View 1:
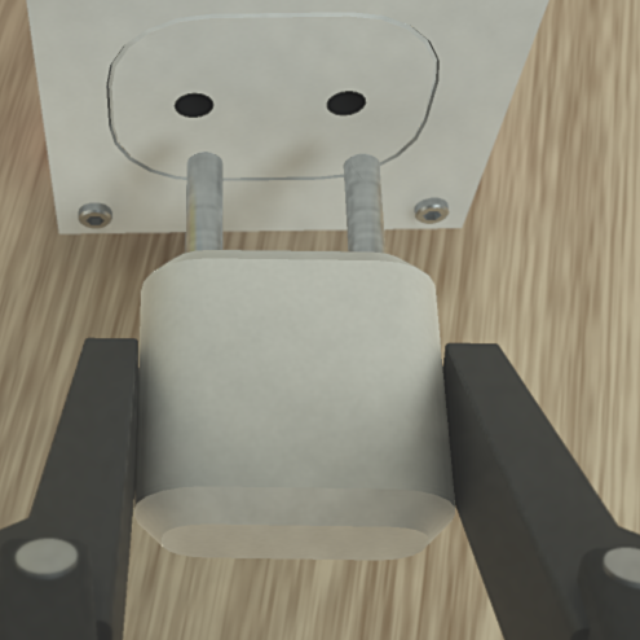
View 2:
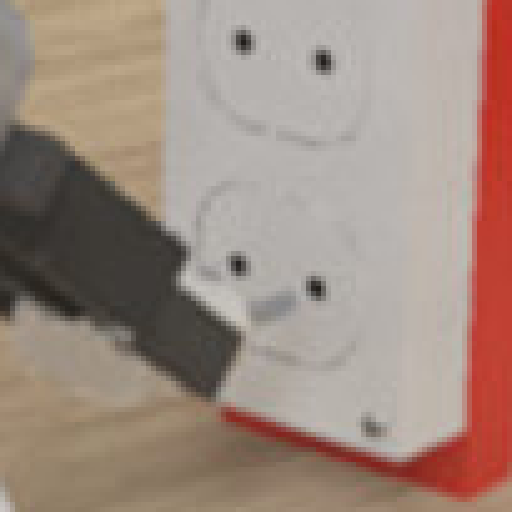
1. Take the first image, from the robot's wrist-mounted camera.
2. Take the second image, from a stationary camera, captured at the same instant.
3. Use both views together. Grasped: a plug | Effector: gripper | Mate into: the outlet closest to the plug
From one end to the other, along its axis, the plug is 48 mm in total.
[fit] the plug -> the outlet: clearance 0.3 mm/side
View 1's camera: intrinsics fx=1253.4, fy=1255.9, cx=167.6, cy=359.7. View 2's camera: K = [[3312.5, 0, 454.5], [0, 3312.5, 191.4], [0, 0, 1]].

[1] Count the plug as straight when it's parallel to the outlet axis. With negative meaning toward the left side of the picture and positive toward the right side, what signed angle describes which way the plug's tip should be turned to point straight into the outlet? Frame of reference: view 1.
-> -2°
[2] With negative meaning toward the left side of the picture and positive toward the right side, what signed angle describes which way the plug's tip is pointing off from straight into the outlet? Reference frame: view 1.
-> +2°
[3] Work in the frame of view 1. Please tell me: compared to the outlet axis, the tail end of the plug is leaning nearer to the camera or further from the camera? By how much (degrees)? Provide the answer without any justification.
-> 0°
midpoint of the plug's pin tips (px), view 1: (283, 160)
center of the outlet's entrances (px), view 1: (270, 104)
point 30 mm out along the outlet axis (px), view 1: (284, 315)
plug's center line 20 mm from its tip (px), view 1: (287, 304)
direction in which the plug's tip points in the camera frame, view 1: [0.02, -0.89, 0.46]
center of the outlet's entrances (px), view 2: (277, 276)
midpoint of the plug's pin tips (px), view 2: (252, 289)
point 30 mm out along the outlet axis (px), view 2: (171, 317)
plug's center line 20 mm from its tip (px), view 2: (178, 315)
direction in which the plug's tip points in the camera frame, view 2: [0.62, -0.22, 0.75]
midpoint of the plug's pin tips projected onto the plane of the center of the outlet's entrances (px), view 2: (281, 277)
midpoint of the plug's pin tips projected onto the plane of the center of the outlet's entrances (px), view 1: (278, 104)
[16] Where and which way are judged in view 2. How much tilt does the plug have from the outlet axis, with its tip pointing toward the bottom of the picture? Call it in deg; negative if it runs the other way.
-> 1
